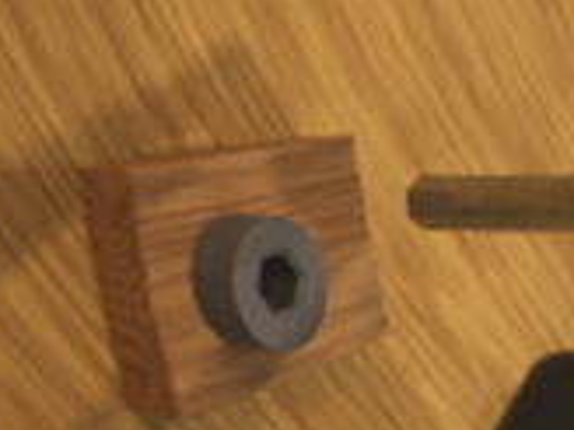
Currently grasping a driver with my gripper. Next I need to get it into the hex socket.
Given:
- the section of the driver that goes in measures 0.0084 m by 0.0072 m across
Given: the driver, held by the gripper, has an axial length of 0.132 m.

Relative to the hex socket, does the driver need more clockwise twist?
Yes.
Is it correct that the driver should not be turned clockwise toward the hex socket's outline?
No
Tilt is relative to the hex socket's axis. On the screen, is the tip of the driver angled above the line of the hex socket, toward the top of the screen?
Yes
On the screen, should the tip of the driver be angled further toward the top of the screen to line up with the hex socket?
No
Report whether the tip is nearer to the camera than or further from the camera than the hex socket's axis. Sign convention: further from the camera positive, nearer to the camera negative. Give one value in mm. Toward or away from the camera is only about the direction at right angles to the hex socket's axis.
21.4
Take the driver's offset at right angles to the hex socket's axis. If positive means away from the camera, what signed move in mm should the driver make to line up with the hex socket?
-21.4 mm
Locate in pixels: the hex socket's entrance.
(282, 284)
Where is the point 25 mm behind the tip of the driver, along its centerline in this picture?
(550, 203)
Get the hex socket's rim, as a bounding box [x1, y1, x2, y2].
[261, 254, 302, 313]
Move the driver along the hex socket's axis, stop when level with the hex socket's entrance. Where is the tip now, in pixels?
(373, 203)
